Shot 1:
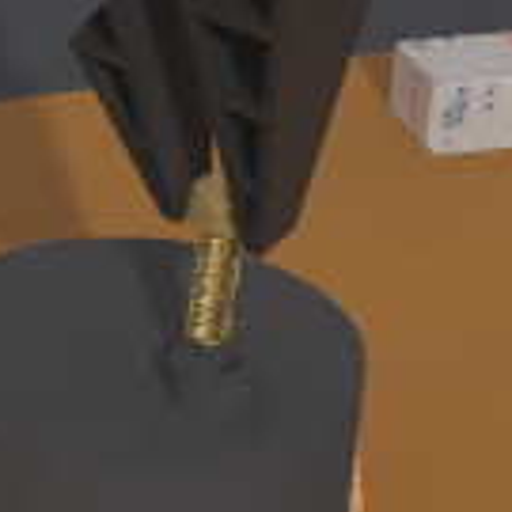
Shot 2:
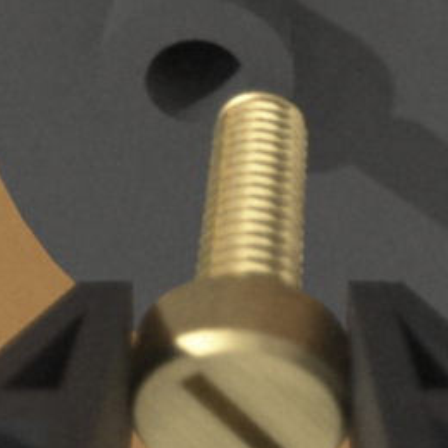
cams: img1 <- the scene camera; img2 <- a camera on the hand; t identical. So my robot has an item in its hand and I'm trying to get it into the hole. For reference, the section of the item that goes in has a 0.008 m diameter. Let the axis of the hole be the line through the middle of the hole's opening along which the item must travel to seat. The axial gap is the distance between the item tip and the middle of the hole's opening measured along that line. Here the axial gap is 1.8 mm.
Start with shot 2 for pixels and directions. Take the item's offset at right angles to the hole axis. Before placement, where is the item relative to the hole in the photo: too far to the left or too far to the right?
It's too far to the right.

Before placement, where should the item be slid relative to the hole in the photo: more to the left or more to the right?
It should be slid more to the left.

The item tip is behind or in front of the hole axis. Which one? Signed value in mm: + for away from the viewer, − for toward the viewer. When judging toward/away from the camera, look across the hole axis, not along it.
3.3

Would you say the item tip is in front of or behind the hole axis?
Behind

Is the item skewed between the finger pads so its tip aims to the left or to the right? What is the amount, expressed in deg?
4° right

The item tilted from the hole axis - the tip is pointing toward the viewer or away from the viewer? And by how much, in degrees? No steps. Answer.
3° toward

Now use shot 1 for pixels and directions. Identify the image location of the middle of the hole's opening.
x=217, y=359

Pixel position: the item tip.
x=205, y=334

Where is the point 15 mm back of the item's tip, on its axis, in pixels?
x=218, y=263

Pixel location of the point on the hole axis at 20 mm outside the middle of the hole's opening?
x=225, y=263

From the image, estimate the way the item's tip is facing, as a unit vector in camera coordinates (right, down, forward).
[-0.12, 0.84, 0.53]

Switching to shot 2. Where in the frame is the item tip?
x=261, y=125

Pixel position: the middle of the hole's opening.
x=195, y=81

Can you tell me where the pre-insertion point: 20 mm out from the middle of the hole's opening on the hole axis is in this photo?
x=186, y=243

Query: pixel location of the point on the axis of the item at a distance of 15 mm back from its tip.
x=250, y=255

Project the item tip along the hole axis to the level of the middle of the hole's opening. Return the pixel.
x=260, y=113

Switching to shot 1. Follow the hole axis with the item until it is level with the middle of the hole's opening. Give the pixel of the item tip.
x=204, y=342

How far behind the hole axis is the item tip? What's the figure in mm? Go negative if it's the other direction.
6.1

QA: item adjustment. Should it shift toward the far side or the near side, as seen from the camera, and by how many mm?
Near side, 6.1 mm
